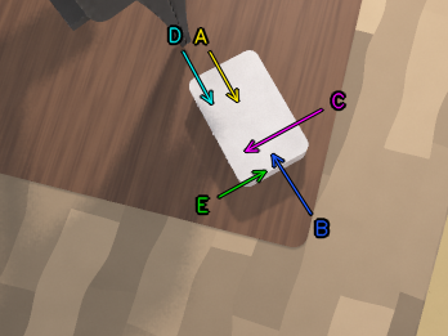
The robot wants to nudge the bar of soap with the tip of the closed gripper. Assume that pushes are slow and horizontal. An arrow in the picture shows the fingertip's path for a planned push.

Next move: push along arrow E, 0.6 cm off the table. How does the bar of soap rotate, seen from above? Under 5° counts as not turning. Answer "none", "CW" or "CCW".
CCW
